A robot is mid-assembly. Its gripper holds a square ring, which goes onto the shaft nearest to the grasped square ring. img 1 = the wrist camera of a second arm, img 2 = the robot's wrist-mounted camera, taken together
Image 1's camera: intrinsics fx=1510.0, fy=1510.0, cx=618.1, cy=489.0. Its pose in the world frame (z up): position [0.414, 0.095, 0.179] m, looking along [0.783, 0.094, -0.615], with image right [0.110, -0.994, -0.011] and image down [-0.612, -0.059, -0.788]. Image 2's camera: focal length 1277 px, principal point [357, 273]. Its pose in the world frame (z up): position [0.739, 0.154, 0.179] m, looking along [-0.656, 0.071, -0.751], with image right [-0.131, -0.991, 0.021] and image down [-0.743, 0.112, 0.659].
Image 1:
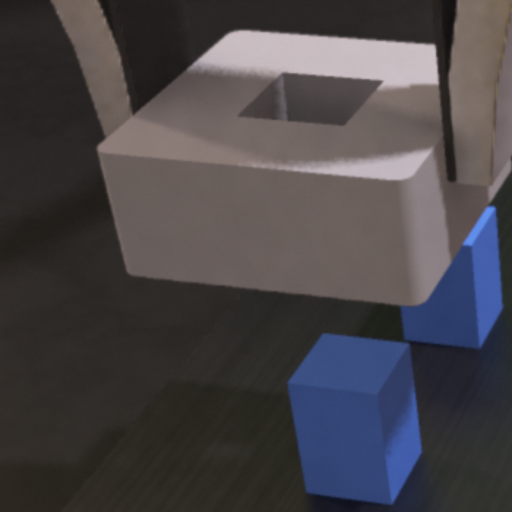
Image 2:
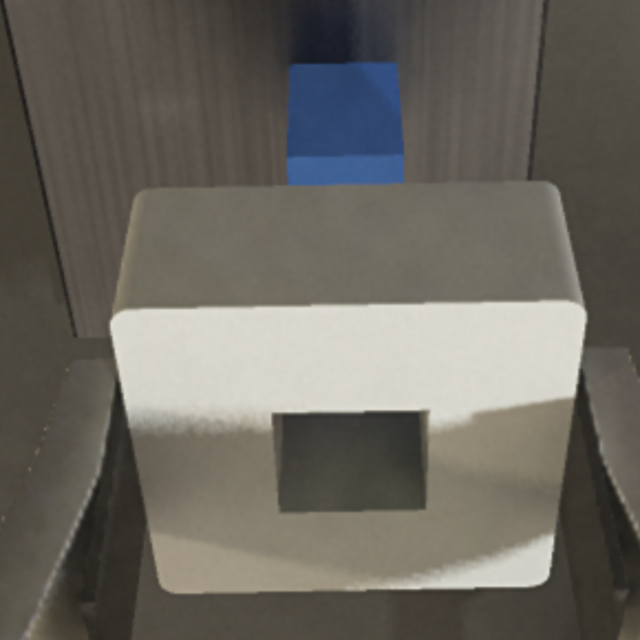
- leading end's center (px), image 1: [329, 217]
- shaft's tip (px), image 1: [349, 362]
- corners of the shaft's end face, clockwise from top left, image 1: [323, 333], [409, 343], [377, 394], [287, 382]
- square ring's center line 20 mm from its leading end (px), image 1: [312, 100]
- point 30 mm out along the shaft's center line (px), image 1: [327, 206]
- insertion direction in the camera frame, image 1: [0.01, 0.79, 0.61]
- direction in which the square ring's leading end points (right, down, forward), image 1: [0.02, 0.79, 0.61]
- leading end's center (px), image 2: [349, 337]
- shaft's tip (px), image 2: [346, 202]
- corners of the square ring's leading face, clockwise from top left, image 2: [131, 187], [561, 178], [528, 461], [176, 468]
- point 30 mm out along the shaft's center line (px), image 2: [349, 351]
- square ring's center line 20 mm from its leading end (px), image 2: [351, 460]
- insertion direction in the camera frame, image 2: [-0.02, -0.66, 0.75]
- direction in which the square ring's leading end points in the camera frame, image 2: [-0.02, -0.66, 0.75]
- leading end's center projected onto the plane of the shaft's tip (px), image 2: [346, 200]
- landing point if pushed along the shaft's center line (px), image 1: [350, 361]

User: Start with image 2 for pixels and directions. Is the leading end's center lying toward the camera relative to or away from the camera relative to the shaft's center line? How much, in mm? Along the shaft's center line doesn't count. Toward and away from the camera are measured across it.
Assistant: toward, 0.3 mm

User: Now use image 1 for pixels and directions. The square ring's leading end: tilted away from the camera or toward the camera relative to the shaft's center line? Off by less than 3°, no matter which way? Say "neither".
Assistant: neither
